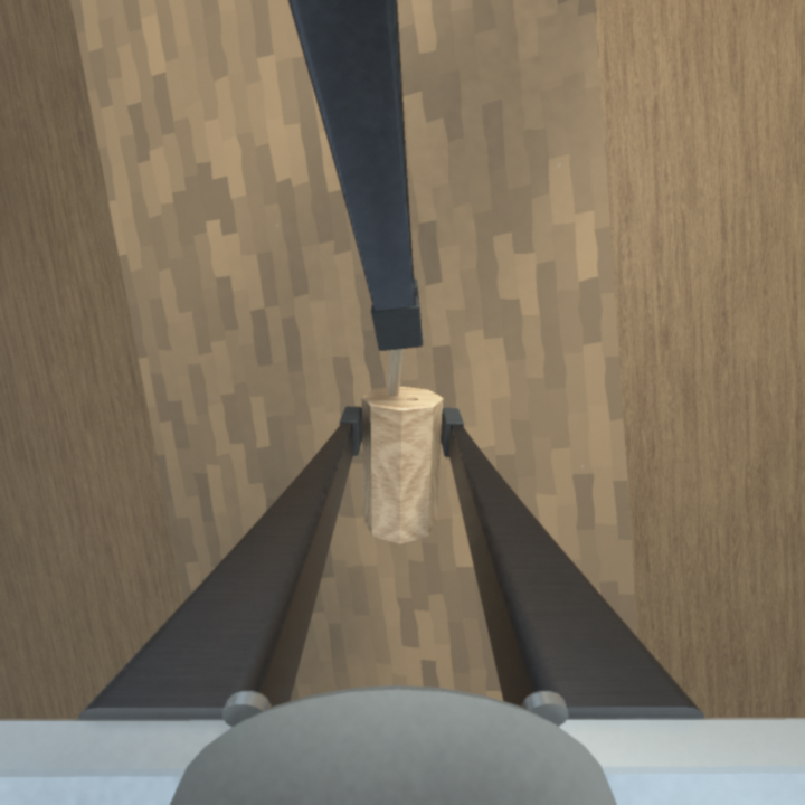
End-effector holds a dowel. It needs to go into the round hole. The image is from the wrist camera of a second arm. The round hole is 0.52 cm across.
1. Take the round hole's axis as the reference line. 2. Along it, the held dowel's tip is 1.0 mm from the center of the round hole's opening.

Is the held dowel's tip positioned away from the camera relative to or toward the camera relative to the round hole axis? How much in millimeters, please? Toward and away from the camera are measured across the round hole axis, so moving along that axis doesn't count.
4.8 mm away
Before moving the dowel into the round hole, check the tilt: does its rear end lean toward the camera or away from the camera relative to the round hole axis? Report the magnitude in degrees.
26° toward
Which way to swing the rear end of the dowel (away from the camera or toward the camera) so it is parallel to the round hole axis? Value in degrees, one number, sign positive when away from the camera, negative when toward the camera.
26
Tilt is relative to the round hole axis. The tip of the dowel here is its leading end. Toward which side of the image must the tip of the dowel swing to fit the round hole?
Right
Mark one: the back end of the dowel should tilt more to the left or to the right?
left
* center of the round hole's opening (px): (412, 399)
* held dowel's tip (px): (393, 393)
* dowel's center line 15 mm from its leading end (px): (395, 367)
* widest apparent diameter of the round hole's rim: 12 px
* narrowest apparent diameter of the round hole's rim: 3 px
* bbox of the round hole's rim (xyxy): [406, 397, 418, 400]
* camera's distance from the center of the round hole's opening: 15.9 cm
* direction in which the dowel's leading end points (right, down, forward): [-0.08, 0.73, 0.68]
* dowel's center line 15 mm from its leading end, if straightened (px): (394, 361)
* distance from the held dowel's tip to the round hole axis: 9.8 mm
